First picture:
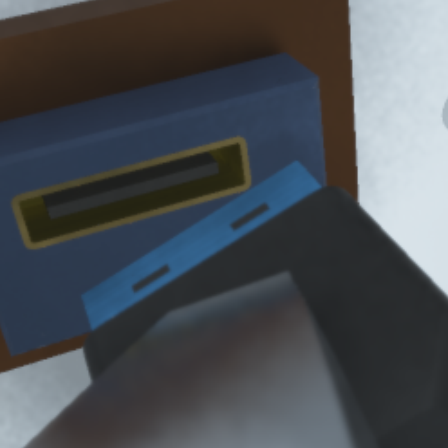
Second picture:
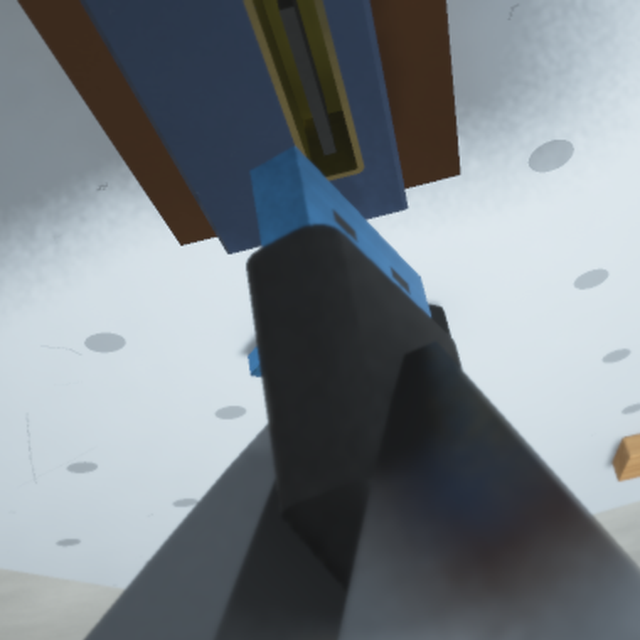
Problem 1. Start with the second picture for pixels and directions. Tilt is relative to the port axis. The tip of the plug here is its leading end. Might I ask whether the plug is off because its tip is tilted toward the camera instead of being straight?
No
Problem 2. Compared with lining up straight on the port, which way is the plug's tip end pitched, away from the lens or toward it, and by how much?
Away from the lens, 2°
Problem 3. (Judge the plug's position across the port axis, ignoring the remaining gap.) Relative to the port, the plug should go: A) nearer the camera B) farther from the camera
A
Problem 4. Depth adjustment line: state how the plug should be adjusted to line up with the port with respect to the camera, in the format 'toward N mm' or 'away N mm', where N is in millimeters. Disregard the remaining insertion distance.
toward 3.1 mm
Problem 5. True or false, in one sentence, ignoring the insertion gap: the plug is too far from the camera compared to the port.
True, it is too far from the camera.
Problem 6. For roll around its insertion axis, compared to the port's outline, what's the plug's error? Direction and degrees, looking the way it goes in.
Counterclockwise 19°
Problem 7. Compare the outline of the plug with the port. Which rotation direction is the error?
Counterclockwise
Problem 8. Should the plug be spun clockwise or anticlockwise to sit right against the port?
clockwise
